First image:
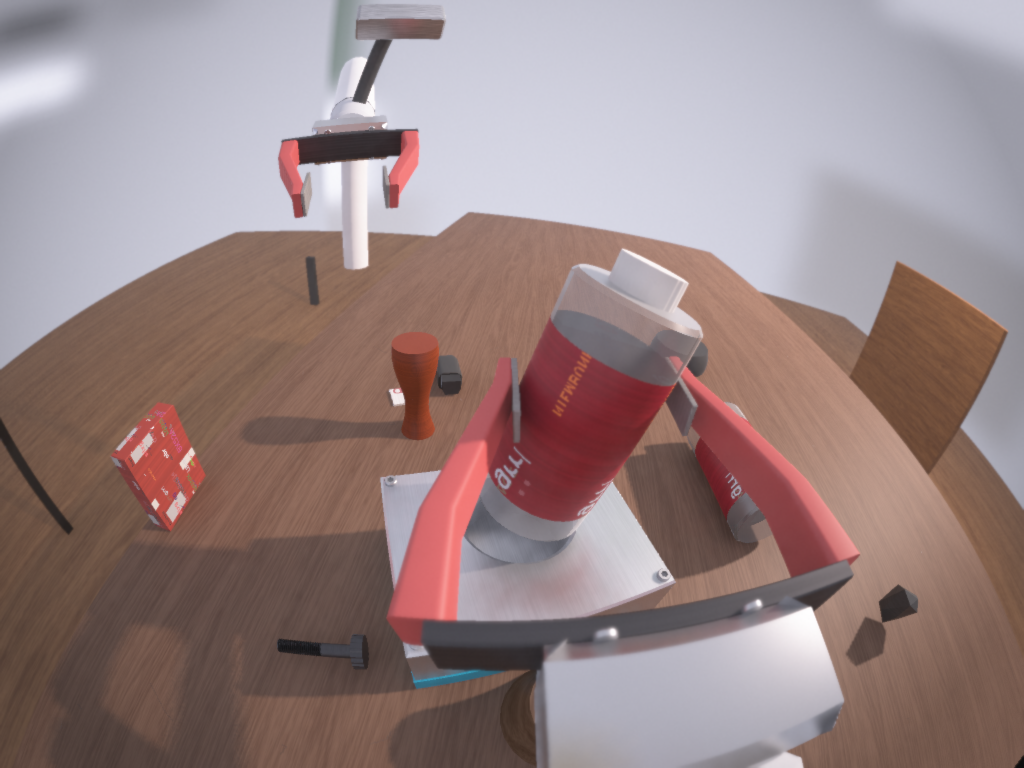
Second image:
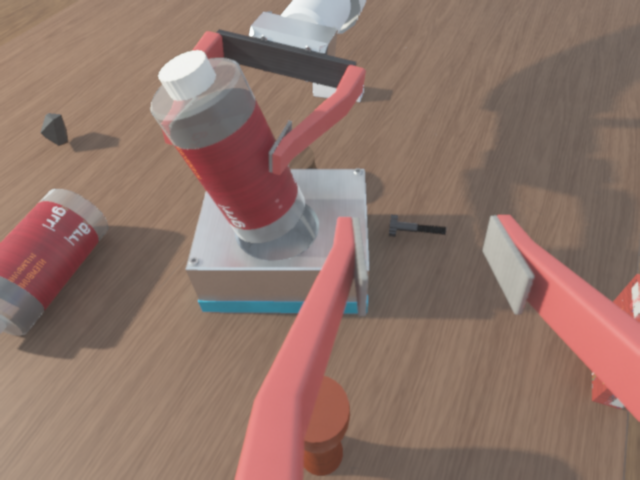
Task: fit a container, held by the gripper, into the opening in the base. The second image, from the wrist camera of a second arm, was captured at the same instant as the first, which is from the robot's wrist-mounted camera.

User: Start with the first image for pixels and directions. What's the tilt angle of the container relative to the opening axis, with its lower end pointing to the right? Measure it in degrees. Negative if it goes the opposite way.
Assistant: -14
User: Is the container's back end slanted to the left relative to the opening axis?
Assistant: No
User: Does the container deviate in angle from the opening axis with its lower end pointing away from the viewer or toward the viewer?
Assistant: Toward
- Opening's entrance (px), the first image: [517, 512]
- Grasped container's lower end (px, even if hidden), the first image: [529, 498]
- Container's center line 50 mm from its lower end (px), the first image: [575, 419]
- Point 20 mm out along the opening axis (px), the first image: [522, 486]
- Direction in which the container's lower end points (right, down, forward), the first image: [-0.35, 0.82, 0.45]
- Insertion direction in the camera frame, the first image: [-0.09, 0.84, 0.54]
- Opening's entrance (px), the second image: [276, 227]
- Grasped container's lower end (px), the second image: [269, 214]
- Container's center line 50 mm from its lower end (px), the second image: [239, 163]
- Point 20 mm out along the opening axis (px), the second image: [273, 208]
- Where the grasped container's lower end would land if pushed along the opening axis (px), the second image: [271, 225]
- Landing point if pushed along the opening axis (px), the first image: [526, 513]
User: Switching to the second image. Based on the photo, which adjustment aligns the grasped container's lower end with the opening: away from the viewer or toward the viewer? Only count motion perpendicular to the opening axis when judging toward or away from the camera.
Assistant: Toward
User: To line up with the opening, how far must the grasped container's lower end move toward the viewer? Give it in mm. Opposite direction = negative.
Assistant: 2.5
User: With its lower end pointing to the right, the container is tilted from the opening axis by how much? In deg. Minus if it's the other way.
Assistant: 15
